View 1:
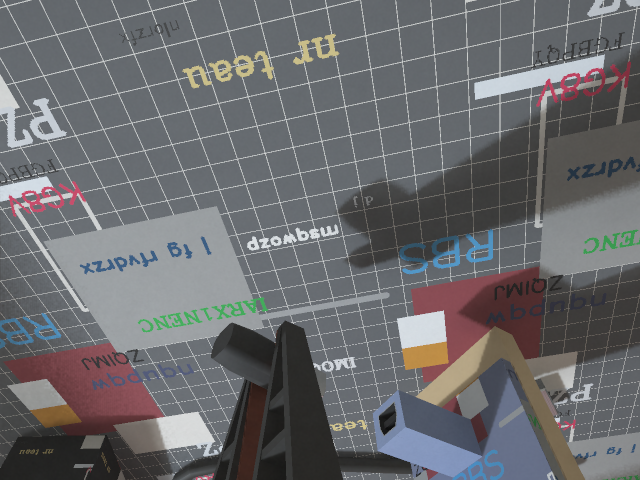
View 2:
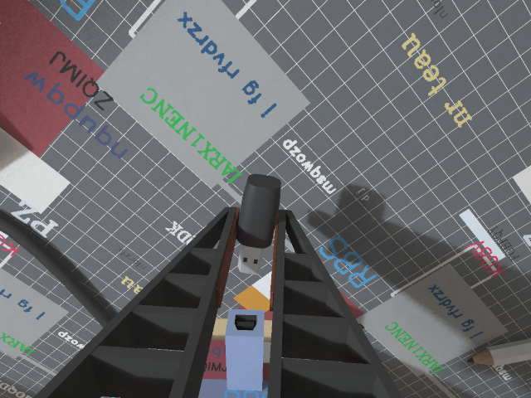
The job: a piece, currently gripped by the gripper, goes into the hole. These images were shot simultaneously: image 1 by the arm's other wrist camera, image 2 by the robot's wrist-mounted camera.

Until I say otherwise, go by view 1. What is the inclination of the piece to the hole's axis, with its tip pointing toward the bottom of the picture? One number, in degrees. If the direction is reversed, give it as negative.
6
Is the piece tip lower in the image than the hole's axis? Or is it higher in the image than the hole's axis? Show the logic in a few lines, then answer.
Tip at x=318, y=390, hole at x=388, y=419
Gap along the axis ≈ 26.9 mm
Pushed straight in, it lands at x=390, y=418
Its miss has a component of 2.1 px toward the top of the picture
Scale that way ≈ 3.32 px/mm
Offset = 2.1 / 3.32 = 0.6 mm
=> Higher
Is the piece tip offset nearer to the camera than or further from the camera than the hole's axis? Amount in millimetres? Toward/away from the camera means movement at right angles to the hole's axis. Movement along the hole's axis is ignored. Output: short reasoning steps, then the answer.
View 1: tip at x=318, y=390, hole at x=388, y=419
View 2: tip at x=249, y=267, hole at x=245, y=322
Let g be the gap along the axis, d the offset away from view 1's camera, and s the offset downward in view 1
s ≈ -0.6 mm
In view 1 it looks 21.7 mm out along the axis: 0.83 g + 0.56 d = 21.7
In view 2 it looks 1.3 mm across the axis (right is positive): -0.69 d - 0.73 s = 1.3
Solving: g = 27.0 mm, d = -1.2 mm
=> Nearer, 1.2 mm
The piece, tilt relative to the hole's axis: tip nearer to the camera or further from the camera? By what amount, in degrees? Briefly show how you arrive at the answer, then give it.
Tip at x=318, y=390
30 mm back along its center line: x=233, y=346
If it were straight, that would be at x=225, y=355
The difference has a component of 2.4 px nearer to the camera
At about 0.87 px/mm, that's 2.4 / 0.87 = 2.8 mm
Its back end leans asin(2.8 / 30) = 5° that way, so its tip points further from the camera
=> Further, 5 degrees
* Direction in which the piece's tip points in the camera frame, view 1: [0.77, 0.52, 0.36]
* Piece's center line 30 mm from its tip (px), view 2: x=262, y=191
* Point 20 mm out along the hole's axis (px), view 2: x=245, y=281
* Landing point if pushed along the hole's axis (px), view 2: x=248, y=323
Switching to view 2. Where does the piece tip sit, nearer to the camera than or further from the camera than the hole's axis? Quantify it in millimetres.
Nearer, 0.4 mm
